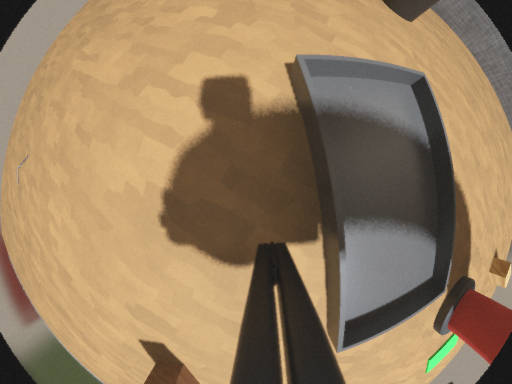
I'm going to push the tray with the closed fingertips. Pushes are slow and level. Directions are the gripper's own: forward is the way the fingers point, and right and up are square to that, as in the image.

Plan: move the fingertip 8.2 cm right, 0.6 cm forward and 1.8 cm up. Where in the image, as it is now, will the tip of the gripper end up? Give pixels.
[392, 211]

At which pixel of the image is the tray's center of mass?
[399, 202]

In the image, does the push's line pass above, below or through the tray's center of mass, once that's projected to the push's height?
Through it

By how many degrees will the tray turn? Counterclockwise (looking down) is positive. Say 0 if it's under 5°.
0

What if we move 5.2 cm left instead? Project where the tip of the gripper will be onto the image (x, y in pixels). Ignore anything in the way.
[183, 252]

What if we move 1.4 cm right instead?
[296, 251]

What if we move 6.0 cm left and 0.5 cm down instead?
[173, 258]
